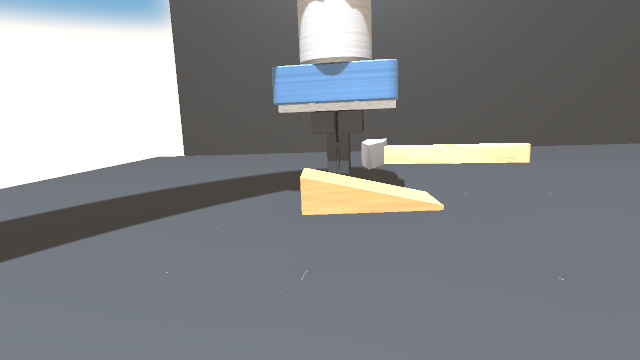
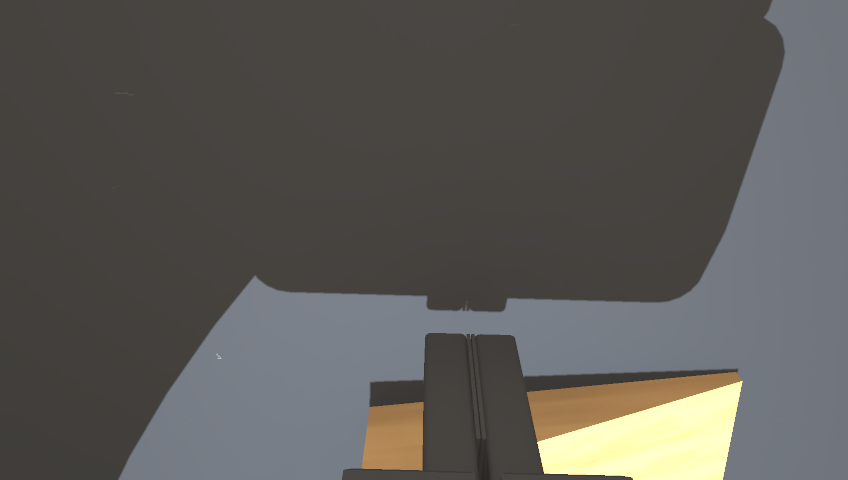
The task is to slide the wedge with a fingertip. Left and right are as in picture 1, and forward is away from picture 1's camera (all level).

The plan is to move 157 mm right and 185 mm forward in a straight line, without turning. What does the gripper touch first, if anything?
The hammer
